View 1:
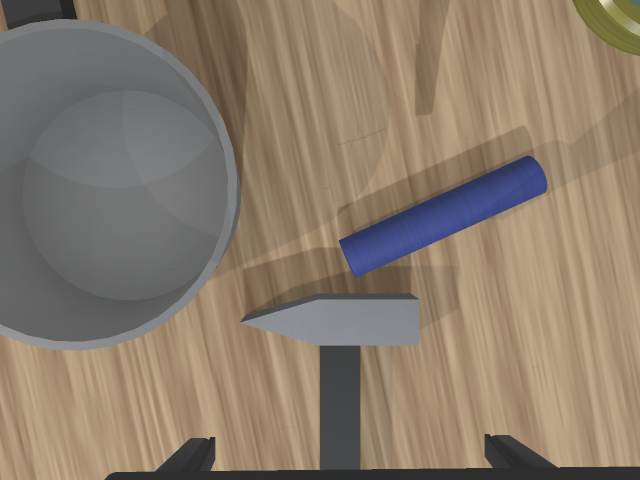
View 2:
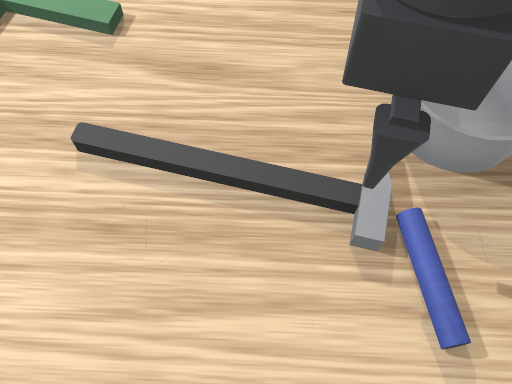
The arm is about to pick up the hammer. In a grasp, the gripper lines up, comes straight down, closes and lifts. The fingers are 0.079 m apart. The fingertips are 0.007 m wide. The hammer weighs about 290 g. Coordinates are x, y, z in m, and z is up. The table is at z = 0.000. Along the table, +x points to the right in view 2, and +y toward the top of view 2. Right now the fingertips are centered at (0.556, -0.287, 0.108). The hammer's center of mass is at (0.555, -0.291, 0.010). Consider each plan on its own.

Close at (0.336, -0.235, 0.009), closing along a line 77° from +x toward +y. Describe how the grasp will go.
It swings in the fingers, since they grip too far from its center of mass.

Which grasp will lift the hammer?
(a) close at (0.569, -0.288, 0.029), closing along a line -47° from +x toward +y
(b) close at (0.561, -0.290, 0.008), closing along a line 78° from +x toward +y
(b)

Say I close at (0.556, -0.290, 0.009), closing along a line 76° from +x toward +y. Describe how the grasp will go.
It's held firmly, and lifts cleanly.
